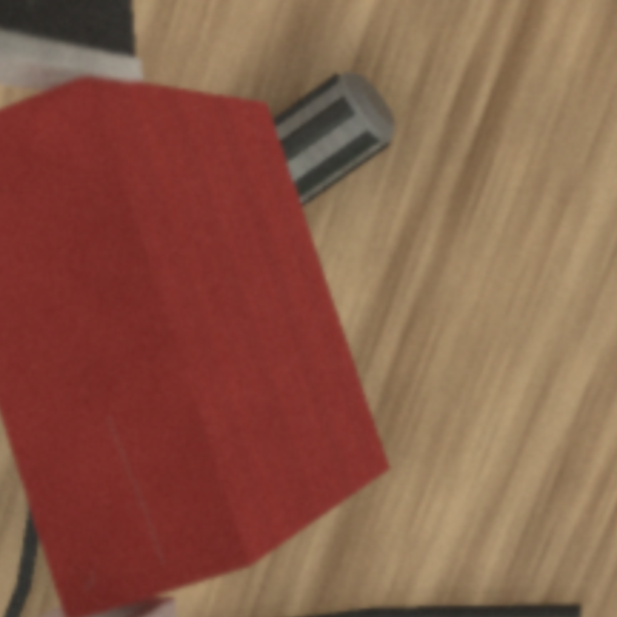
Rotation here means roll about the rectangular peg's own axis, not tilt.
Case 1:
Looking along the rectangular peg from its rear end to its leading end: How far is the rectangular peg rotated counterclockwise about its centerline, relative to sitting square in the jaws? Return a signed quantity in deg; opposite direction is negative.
+15
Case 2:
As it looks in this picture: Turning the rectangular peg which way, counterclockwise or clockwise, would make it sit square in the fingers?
Clockwise
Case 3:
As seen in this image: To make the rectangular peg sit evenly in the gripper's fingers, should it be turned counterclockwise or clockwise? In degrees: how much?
15° clockwise
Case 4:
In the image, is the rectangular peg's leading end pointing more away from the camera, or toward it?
Away
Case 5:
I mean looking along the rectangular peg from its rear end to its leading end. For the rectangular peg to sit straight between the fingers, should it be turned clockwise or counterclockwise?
Clockwise
